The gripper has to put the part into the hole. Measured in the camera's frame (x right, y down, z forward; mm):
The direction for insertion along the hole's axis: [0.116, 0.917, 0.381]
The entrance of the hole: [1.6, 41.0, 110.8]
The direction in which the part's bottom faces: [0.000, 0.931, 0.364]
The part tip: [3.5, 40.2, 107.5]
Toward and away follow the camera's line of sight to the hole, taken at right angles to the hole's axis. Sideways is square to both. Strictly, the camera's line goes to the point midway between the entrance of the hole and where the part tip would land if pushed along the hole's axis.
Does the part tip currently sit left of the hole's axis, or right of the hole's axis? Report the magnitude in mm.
right, 1.9 mm

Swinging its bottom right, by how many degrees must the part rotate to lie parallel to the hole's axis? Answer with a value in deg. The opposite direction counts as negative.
7

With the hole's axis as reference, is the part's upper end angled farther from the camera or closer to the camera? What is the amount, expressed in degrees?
farther, 1°

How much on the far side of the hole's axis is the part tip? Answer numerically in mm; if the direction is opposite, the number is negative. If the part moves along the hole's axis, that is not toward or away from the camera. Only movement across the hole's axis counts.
-3.0
